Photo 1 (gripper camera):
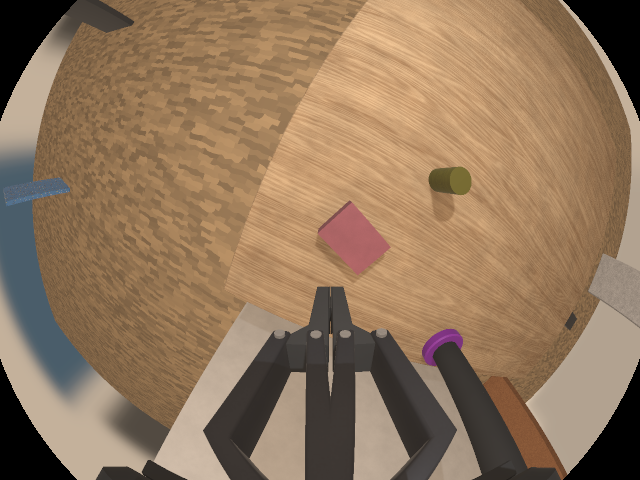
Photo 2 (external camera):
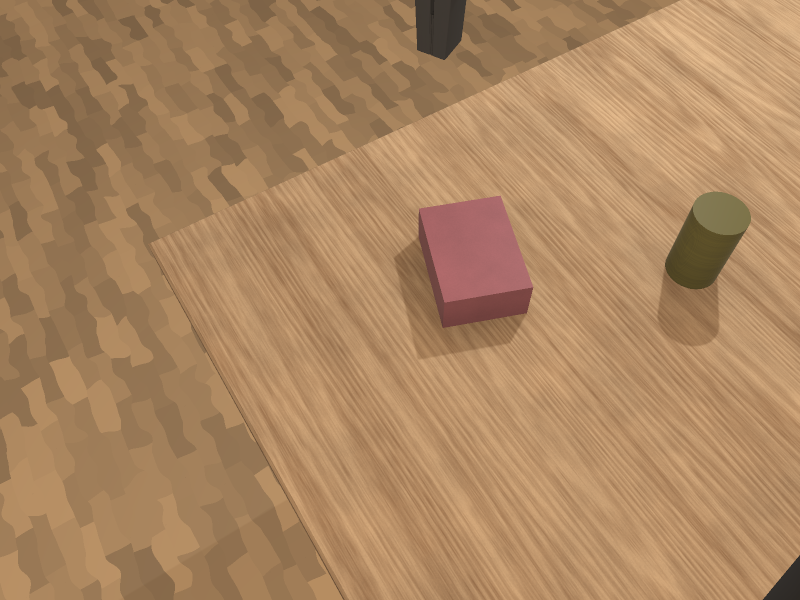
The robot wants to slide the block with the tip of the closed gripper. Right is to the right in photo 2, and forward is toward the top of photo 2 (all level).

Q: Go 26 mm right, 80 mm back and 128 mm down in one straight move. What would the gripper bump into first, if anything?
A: Nothing
